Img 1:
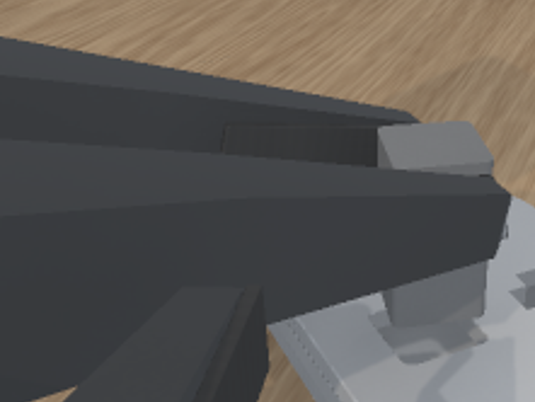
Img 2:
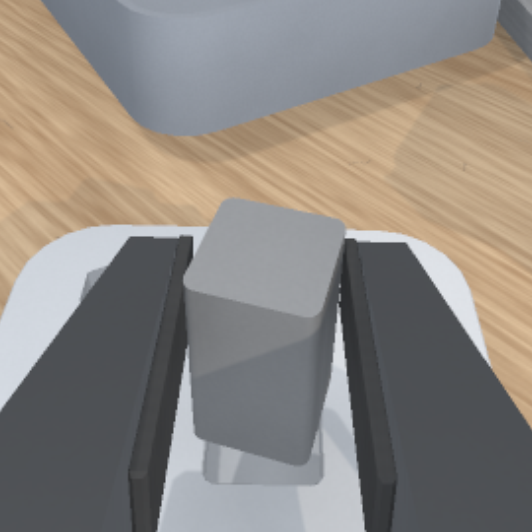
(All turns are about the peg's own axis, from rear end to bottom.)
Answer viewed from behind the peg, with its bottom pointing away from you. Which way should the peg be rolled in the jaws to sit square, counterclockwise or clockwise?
Counterclockwise
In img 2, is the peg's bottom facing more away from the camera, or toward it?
Away
